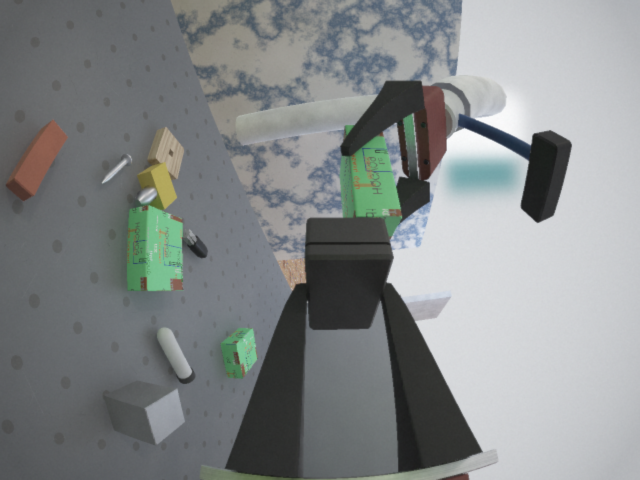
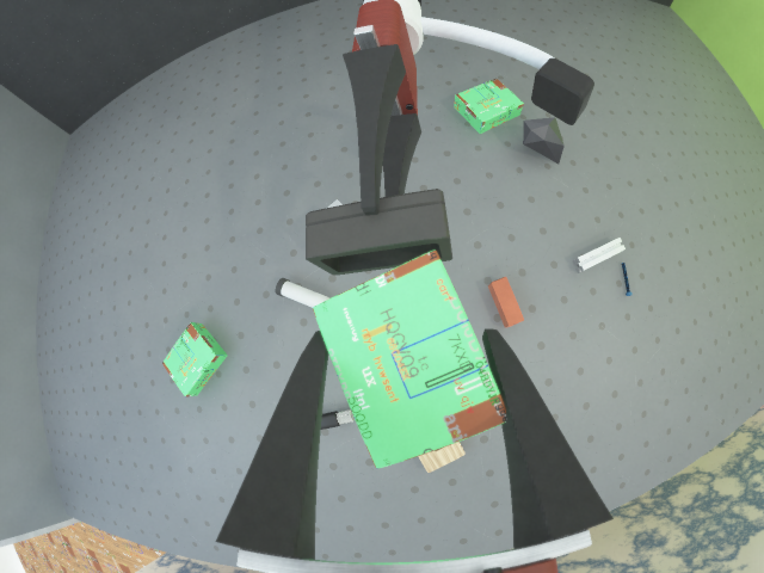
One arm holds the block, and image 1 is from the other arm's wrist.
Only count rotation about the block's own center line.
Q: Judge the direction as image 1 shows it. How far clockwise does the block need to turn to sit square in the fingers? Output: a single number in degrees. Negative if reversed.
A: -16
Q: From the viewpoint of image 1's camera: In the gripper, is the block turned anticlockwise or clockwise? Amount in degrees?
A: Clockwise, 16 deg
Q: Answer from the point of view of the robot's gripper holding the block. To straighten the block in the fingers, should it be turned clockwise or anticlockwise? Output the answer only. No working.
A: Clockwise
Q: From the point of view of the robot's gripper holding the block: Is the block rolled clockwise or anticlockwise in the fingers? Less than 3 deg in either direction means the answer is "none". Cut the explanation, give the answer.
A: Anticlockwise
